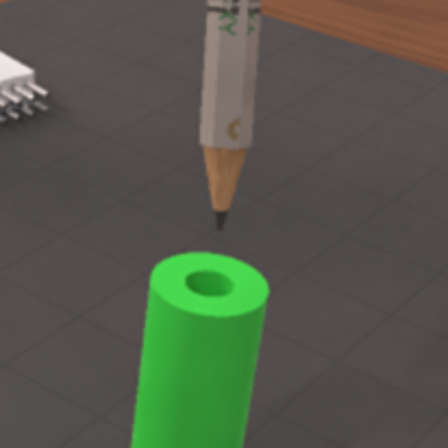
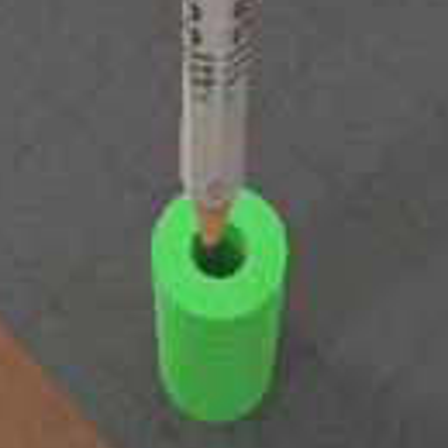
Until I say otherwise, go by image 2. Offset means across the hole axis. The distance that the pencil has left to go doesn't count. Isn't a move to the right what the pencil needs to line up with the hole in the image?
Yes
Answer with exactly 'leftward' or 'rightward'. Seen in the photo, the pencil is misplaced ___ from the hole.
leftward
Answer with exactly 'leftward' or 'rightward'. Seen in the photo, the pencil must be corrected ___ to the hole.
rightward
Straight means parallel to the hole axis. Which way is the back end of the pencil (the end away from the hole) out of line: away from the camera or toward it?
Away from the camera
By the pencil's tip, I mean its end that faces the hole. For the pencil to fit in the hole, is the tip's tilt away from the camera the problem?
No
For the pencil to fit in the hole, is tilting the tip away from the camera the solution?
Yes
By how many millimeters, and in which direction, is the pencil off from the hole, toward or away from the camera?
6.5 mm toward the camera
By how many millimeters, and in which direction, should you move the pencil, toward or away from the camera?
6.5 mm away from the camera
